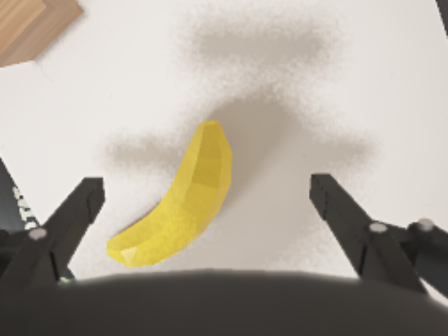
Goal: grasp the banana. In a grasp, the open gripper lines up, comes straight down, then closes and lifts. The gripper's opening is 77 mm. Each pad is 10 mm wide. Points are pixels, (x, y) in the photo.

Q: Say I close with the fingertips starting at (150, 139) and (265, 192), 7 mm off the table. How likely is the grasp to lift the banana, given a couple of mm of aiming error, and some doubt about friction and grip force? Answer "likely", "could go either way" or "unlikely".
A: likely
